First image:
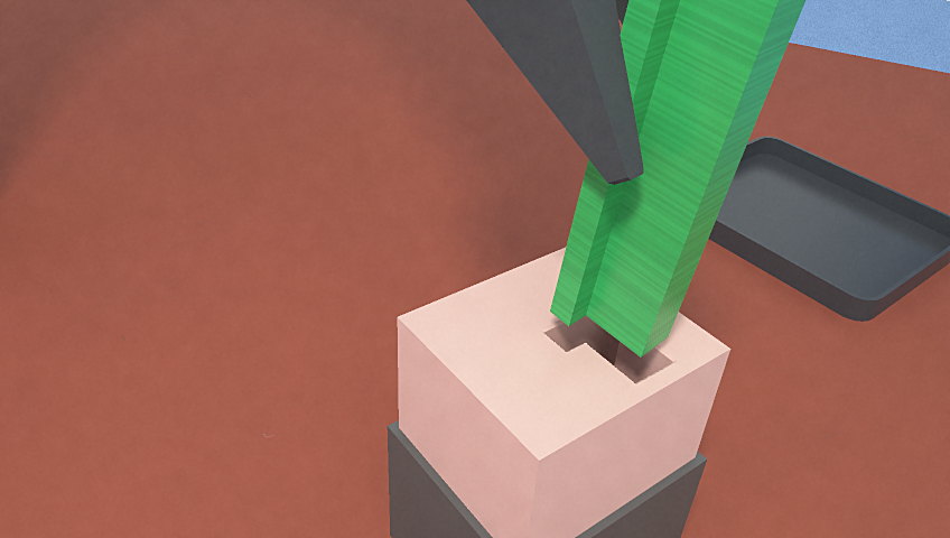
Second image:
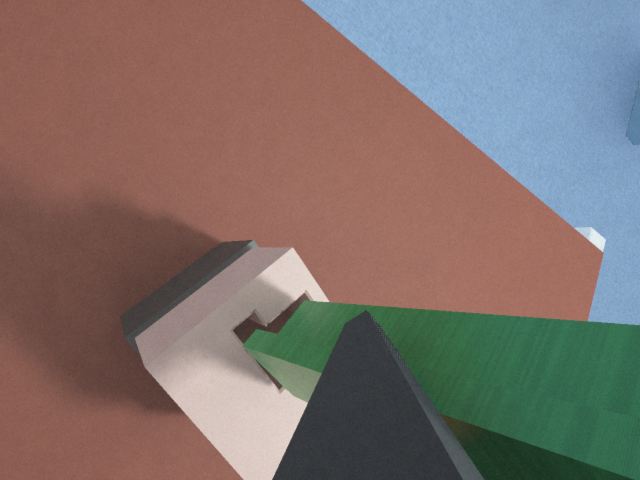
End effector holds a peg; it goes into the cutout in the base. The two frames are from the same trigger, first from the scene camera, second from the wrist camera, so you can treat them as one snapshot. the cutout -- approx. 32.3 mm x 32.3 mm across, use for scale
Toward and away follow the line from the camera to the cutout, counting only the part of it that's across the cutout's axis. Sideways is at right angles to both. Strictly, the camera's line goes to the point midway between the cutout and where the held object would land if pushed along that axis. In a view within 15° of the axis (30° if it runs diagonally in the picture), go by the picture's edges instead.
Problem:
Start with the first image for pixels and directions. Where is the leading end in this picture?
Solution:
(616, 319)

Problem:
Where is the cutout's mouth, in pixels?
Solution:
(617, 339)

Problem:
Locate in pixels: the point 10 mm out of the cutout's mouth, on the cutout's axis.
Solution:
(622, 315)

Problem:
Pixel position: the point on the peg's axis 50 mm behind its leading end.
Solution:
(660, 187)

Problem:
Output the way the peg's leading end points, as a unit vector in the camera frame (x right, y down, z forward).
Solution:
[-0.12, 0.74, 0.67]

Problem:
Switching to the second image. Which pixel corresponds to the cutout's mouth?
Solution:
(287, 333)

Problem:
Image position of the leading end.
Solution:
(291, 340)

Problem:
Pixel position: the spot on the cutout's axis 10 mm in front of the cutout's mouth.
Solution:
(298, 338)

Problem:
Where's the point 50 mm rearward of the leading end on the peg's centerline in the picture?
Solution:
(377, 361)

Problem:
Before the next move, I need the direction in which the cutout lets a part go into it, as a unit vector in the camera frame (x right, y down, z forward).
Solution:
[-0.47, 0.02, 0.88]

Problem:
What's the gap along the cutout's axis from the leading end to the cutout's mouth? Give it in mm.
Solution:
6.9 mm

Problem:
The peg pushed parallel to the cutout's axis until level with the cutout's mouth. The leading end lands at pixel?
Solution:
(284, 336)

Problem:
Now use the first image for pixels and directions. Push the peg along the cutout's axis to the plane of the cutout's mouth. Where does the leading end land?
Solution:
(612, 336)

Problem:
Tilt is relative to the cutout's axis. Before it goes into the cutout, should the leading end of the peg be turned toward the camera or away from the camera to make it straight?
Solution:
toward

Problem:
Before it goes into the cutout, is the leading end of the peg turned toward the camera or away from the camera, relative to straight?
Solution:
away

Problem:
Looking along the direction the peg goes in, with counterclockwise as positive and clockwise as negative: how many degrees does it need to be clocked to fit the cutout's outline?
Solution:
-7°

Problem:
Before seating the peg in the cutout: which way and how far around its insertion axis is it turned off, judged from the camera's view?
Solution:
counterclockwise 7°

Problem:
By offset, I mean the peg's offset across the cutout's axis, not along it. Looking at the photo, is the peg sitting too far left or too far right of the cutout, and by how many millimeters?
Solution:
Too far left, 1.5 mm

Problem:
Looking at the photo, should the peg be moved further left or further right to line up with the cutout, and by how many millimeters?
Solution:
Further right, 1.5 mm

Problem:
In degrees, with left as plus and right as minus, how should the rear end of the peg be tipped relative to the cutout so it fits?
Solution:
+5°

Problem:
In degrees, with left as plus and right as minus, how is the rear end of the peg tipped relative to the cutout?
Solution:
-5°

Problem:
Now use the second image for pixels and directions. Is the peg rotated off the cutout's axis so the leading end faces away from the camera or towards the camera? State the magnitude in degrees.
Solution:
Towards, 3 degrees

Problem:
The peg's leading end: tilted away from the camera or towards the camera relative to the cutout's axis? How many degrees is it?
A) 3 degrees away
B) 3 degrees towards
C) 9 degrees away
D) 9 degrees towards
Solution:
B
